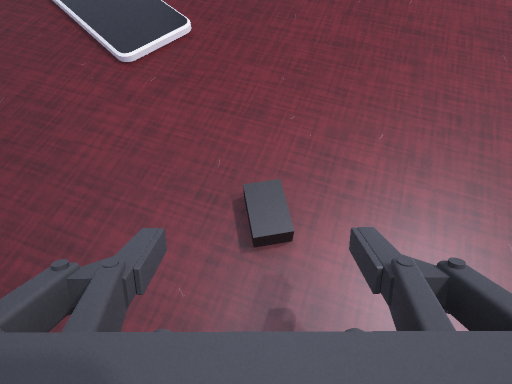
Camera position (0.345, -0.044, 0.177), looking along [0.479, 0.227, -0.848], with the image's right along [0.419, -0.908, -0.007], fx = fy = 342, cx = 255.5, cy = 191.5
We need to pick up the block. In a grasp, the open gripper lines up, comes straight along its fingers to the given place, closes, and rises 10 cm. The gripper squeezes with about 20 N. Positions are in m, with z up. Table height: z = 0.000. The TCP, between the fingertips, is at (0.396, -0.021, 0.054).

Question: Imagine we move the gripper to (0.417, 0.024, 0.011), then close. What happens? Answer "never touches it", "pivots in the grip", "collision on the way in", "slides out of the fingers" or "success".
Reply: collision on the way in

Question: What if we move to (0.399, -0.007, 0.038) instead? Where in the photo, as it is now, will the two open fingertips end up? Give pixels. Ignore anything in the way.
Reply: (150, 236) and (313, 235)

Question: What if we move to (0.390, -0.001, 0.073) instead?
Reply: (95, 208) and (301, 207)
